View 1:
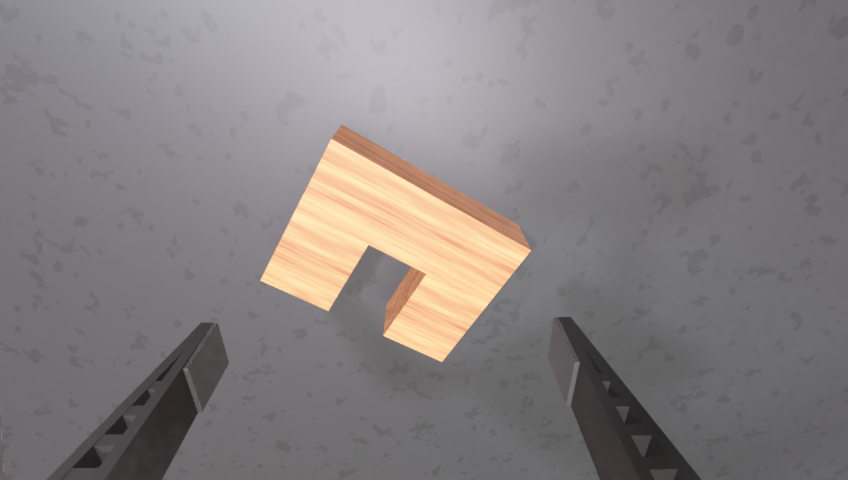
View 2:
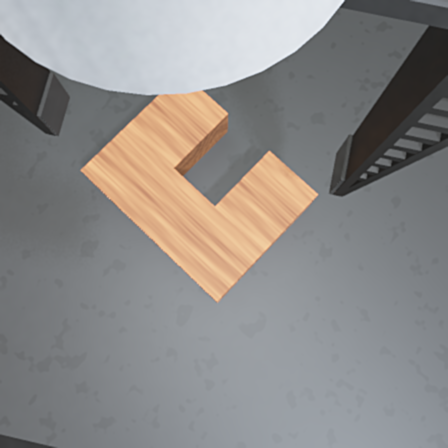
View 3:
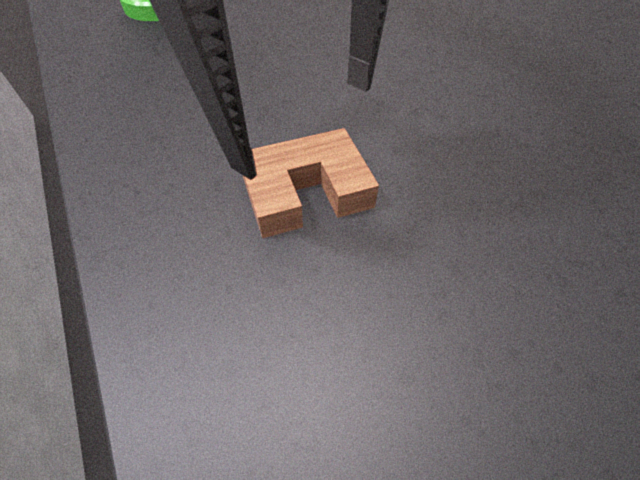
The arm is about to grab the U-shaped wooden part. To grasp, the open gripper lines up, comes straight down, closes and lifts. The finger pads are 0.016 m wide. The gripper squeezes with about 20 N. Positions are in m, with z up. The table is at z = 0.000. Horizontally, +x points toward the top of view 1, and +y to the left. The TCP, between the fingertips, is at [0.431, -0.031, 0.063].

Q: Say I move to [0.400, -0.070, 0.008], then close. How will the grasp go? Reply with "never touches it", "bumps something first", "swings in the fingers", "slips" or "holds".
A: holds
